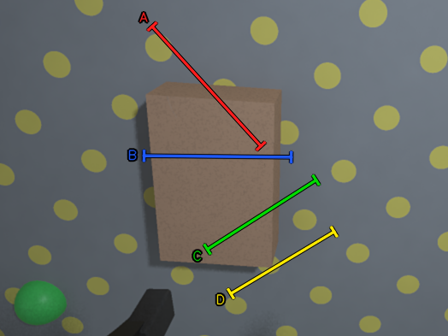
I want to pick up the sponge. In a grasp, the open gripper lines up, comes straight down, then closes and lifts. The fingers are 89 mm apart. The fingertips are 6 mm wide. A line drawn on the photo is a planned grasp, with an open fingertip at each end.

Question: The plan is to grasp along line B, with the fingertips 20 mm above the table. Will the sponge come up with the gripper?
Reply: Yes.
